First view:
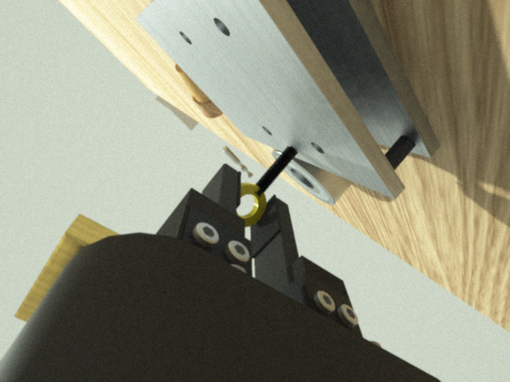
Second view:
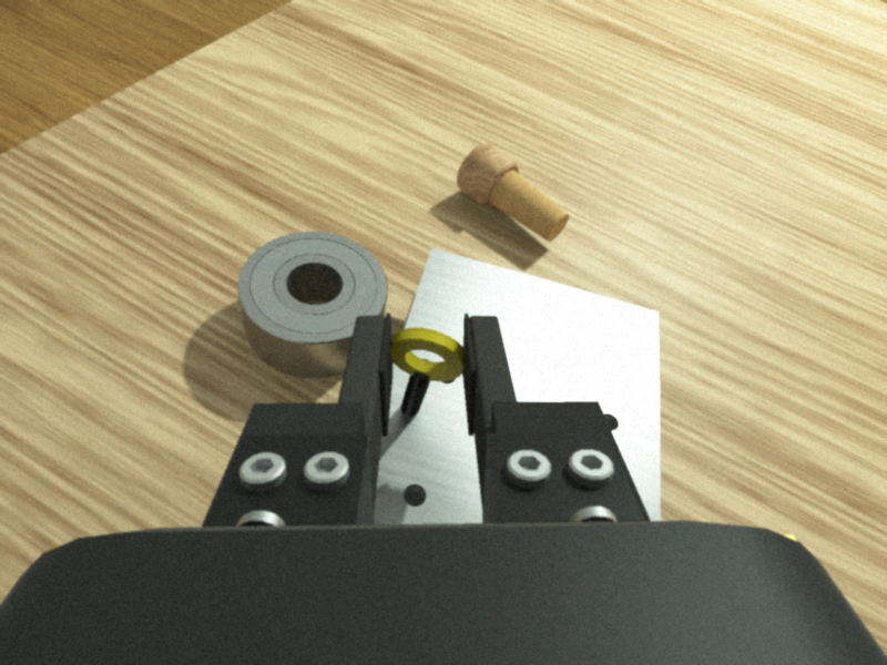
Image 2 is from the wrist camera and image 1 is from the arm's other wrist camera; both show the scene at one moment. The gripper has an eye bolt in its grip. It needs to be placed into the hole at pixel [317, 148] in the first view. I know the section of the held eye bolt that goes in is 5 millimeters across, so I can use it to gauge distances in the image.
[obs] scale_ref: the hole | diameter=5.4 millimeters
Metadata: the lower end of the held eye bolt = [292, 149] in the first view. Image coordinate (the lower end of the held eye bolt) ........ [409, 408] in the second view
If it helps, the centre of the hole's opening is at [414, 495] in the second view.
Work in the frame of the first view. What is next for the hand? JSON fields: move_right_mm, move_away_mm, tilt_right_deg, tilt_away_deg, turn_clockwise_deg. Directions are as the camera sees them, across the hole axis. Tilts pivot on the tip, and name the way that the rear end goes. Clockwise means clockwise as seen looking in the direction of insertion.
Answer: {"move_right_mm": 6.2, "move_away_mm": -21.6, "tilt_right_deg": -1, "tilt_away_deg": 5, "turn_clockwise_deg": 0}
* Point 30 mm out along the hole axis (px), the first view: [255, 219]
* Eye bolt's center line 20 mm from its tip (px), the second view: [421, 373]
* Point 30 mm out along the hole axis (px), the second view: [435, 439]
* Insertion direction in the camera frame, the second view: [-0.17, 0.58, 0.80]
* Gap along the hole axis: 0.5 mm
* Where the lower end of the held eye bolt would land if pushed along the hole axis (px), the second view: [409, 409]
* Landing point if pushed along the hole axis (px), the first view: [293, 148]
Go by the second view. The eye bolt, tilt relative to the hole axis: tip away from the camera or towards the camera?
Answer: Away
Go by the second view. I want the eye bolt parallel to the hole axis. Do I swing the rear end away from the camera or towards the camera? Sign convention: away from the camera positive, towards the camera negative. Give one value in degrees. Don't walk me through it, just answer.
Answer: 5
